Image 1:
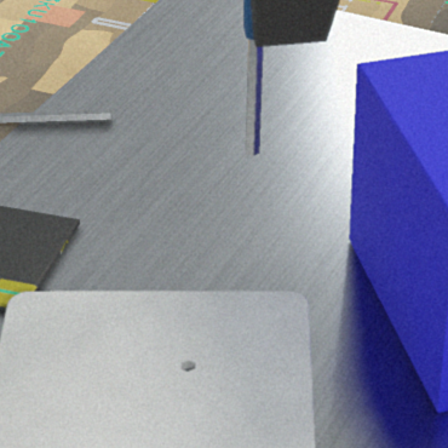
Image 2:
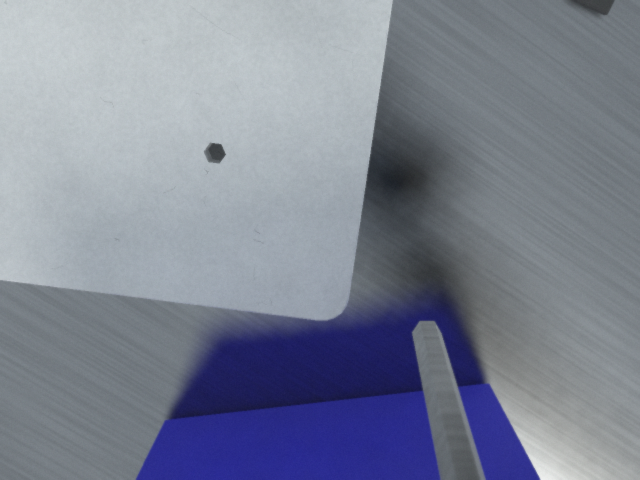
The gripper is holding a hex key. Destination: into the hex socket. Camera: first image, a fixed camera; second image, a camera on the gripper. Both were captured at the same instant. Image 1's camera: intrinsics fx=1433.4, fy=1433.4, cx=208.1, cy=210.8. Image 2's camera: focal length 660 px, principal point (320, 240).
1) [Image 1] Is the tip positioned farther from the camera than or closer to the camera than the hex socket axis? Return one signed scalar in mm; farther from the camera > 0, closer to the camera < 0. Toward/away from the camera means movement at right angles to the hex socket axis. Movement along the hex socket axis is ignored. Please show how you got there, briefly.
Tip at (252, 152), hex socket at (188, 365)
Gap along the axis ≈ 38.1 mm
Pushed straight in, it lands at (253, 270)
Its miss has a component of 93.7 px farther from the camera
Scale that way ≈ 2.57 px/mm
Offset = 93.7 / 2.57 = 36.5 mm
So: 36.5
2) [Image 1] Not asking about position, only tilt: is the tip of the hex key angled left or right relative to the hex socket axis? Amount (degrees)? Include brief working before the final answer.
Tip at (252, 152)
30 mm back along its center line: (255, 50)
If it were straight, that would be at (251, 48)
The difference has a component of 4.1 px right
At about 4.21 px/mm, that's 4.1 / 4.21 = 1.0 mm
Its rear end leans asin(1.0 / 30) = 2° that way, so its tip points left
So: 2° left
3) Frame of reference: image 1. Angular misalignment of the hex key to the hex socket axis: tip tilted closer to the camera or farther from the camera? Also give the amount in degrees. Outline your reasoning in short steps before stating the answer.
If it were straight, the hex key would be seen about 56° from end-on
It's seen about 53° from end-on
Its rear end leans 56 - 53 = 3° closer to the camera, so its tip points farther from the camera
So: 3° farther
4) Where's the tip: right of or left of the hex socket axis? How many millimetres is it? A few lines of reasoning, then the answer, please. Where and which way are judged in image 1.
Tip at (252, 152), hex socket at (188, 365)
Gap along the axis ≈ 38.1 mm
Pushed straight in, it lands at (253, 270)
Its miss has a component of 68.2 px right
Scale that way ≈ 3.9 px/mm
Offset = 68.2 / 3.9 = 17.5 mm
So: 17.5 mm right
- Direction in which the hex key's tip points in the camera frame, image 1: [-0.01, 0.78, 0.63]
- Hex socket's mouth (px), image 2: (214, 153)
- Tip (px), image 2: (426, 332)
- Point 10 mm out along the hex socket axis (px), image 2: (204, 158)
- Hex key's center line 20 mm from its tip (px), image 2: (444, 404)
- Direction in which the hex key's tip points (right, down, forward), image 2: [0.06, -0.25, 0.97]
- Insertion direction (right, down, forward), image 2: [0.02, -0.23, 0.97]
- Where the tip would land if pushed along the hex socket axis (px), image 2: (398, 260)
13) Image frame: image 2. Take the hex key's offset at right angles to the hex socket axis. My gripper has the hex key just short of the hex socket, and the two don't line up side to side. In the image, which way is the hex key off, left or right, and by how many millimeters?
Right, 34.8 mm
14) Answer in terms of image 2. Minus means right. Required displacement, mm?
34.8 mm
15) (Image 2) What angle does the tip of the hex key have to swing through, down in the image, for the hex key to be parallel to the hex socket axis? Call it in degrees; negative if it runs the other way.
2
